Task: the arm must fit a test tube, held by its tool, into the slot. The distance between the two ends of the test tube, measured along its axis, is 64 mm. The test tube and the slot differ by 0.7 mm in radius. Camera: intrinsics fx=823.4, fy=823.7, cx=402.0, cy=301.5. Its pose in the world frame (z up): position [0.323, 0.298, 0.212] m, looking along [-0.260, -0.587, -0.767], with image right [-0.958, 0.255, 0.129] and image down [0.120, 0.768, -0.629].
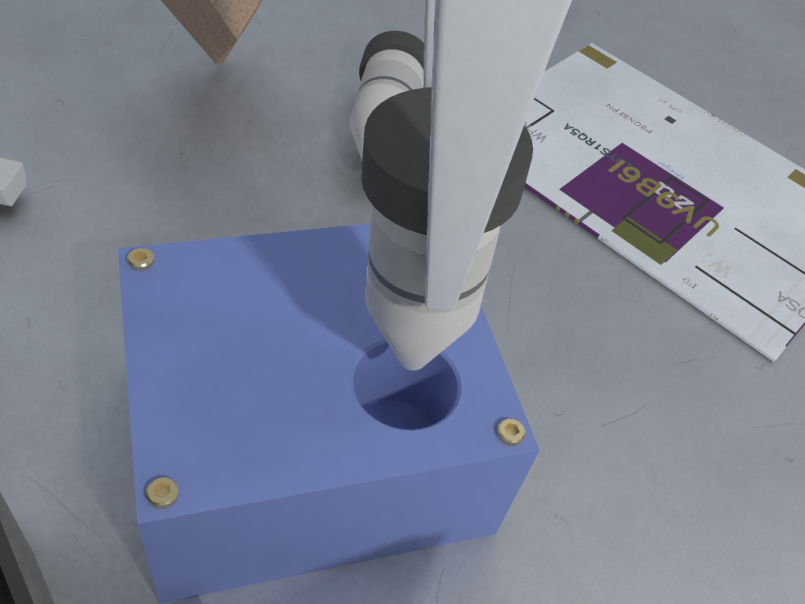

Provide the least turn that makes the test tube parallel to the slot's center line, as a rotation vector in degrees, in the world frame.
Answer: [-2, -2, 0]
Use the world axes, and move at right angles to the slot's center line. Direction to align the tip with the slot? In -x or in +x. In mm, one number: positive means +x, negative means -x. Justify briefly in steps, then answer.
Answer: Move right ≈ -0.2 mm, along [-0.90, 0.44, 0.00]
Move away from the camera ≈ 1.3 mm, along [-0.44, -0.90, 0.00]
x: -0.2 × -0.9 + 1.3 × -0.44 = -0.4 mm
=> -0.4
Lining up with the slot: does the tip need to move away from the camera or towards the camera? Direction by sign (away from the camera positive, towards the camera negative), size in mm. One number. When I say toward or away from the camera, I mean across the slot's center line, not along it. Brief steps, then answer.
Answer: Tip at [412, 359], slot at [406, 381]
Gap along the axis ≈ 11.2 mm
Pushed straight in, it lands at [406, 386]
Its miss has a component of 4.6 px towards the camera
Scale that way ≈ 3.43 px/mm
Offset = 4.6 / 3.43 = 1.3 mm
=> 1.3
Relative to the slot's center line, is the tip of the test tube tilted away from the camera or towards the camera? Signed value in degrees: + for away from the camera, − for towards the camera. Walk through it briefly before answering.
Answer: If it were straight, the test tube would be seen about 36° from end-on
It's seen about 37° from end-on
Its tail end leans 37 - 36 = 1° away from the camera, so its tip points towards the camera
=> -1
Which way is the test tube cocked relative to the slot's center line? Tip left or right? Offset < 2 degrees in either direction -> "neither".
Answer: Right
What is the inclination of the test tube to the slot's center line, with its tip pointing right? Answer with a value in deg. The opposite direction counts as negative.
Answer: 3
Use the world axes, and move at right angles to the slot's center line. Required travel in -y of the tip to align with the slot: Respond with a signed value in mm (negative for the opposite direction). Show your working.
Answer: Move right ≈ -0.2 mm, along [-0.90, 0.44, 0.00]
Move away from the camera ≈ 1.3 mm, along [-0.44, -0.90, 0.00]
y: -0.2 × 0.44 + 1.3 × -0.9 = -1.3 mm
=> 1.3
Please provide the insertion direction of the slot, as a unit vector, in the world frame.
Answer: [0.00, 0.00, -1.00]
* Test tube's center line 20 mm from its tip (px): [421, 303]
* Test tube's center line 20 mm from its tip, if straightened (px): [425, 305]
